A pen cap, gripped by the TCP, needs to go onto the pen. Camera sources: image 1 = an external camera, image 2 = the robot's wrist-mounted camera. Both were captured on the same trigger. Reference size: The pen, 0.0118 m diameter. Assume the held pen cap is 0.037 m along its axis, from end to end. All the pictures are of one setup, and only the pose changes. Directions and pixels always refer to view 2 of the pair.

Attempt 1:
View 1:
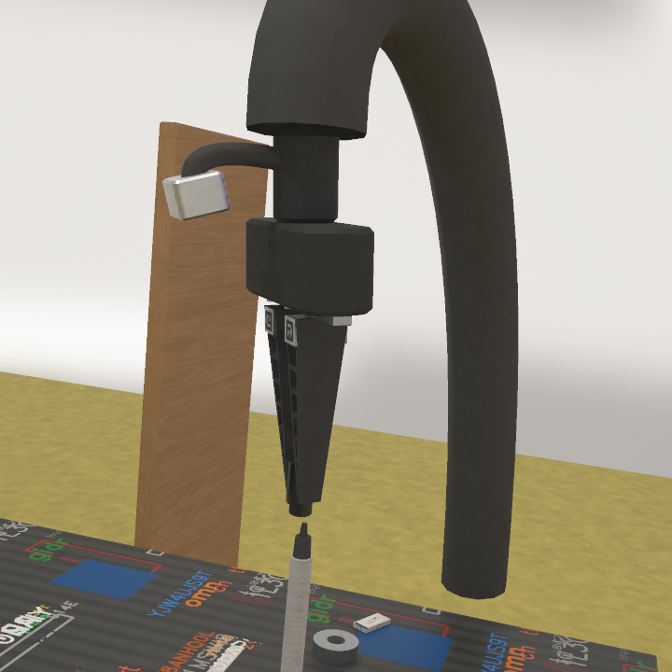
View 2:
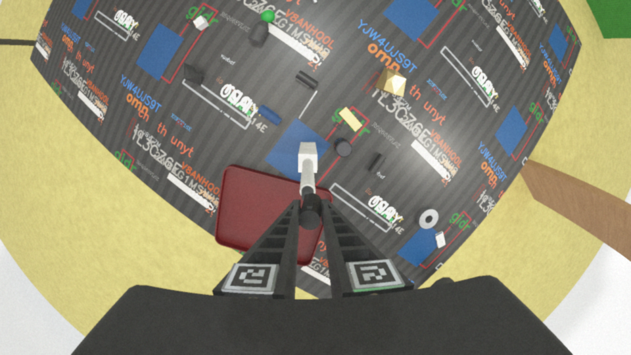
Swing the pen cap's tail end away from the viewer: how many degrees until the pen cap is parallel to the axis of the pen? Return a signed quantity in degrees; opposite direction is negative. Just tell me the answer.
+2
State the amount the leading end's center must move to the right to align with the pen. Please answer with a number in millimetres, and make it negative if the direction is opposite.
-4
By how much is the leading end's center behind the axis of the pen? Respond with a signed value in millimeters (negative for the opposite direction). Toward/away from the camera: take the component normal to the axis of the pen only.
-2
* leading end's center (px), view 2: (312, 201)
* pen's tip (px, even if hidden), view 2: (307, 201)

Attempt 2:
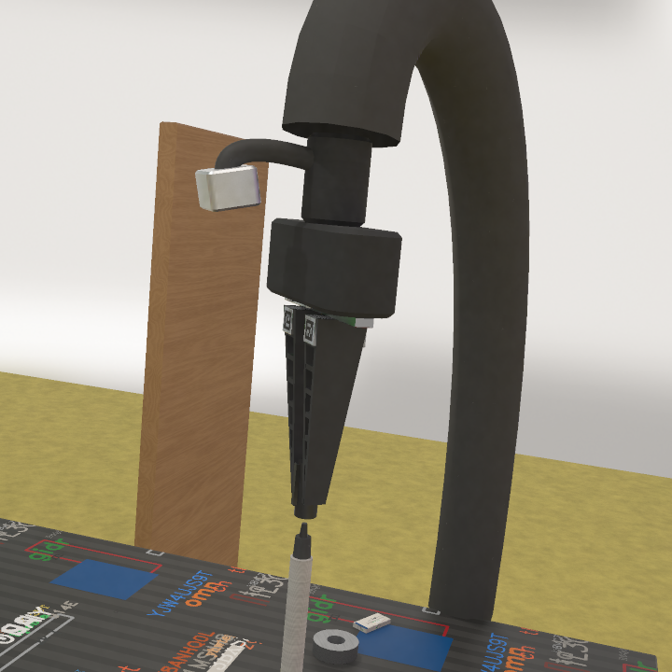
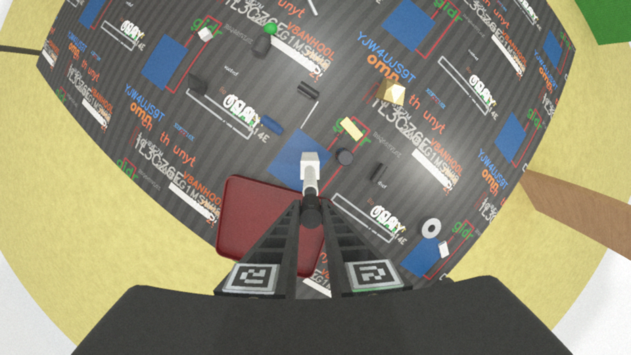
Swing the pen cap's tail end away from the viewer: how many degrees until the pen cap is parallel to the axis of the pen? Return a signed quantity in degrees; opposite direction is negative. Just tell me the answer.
0
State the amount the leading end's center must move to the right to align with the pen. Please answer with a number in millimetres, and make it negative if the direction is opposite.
0
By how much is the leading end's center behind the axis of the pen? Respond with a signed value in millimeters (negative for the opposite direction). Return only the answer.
0
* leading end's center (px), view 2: (310, 202)
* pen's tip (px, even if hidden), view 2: (310, 200)
